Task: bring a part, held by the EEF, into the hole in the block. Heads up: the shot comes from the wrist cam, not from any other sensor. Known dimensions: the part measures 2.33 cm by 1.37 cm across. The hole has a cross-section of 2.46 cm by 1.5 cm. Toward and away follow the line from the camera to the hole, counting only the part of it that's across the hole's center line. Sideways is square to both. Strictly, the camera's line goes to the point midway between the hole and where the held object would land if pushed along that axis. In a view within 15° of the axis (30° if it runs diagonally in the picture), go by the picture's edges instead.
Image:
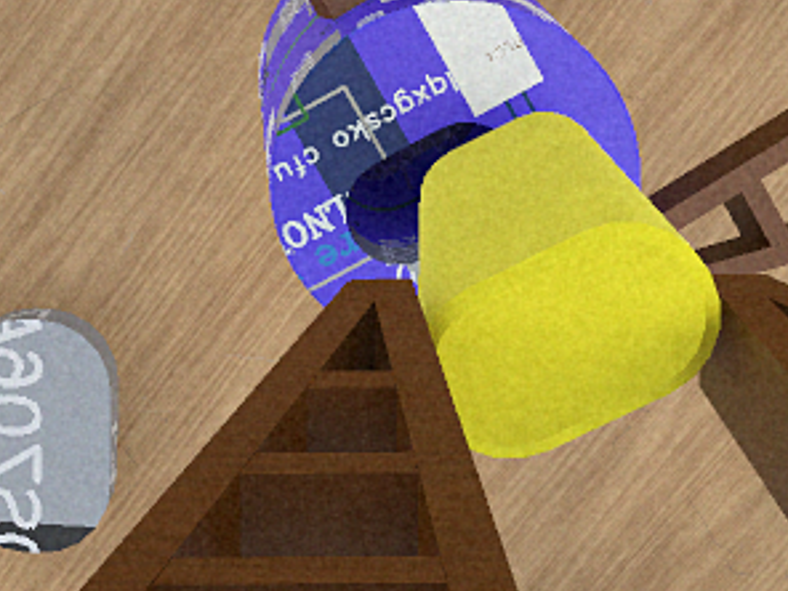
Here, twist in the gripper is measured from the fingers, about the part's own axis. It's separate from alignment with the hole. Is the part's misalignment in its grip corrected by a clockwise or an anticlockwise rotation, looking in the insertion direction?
Clockwise
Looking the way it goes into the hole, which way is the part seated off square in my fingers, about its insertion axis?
Counterclockwise
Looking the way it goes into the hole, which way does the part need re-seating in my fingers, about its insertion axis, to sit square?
Clockwise
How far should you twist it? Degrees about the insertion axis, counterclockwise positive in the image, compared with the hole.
+1.6
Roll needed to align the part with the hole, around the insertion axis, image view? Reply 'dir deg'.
ccw 1.6
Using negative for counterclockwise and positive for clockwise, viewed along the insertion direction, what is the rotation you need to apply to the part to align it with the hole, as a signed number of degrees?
-1.6°
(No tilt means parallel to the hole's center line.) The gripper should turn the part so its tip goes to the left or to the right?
So the tip goes to the left.
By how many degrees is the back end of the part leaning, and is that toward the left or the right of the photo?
1.8°, toward the left.
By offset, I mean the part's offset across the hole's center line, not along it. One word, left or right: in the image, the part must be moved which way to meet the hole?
left
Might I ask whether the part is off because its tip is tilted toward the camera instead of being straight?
No
